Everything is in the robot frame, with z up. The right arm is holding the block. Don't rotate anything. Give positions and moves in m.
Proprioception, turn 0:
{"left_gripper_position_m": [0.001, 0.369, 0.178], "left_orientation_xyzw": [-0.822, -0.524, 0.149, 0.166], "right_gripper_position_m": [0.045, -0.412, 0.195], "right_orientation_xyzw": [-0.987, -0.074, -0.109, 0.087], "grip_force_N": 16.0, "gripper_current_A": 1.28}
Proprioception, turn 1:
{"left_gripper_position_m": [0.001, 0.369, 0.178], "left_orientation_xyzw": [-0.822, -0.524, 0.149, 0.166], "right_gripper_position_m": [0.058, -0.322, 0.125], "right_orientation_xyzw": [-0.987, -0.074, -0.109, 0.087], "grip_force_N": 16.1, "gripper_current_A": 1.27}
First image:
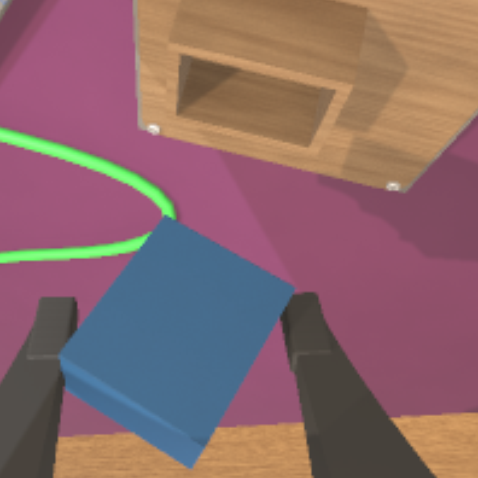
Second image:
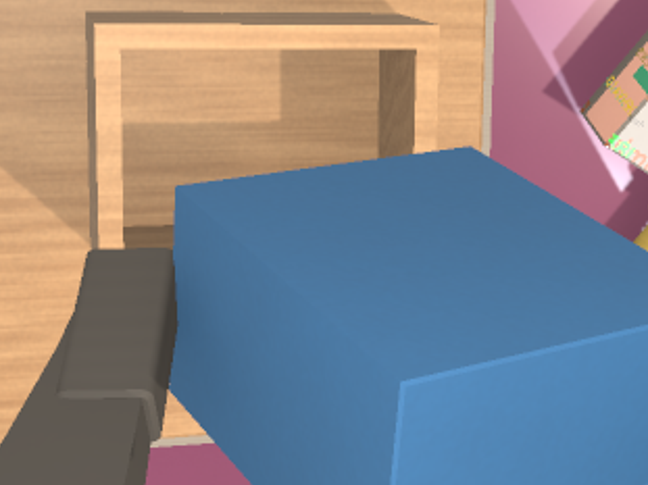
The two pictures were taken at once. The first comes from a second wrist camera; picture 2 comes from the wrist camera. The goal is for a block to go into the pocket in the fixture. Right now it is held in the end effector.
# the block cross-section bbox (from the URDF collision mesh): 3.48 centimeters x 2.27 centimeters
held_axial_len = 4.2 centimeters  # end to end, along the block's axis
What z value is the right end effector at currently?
0.125 m
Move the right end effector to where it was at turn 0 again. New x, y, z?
[0.045, -0.412, 0.195]
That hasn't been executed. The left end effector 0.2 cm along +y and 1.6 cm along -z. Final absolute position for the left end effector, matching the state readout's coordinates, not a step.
[0.001, 0.371, 0.162]
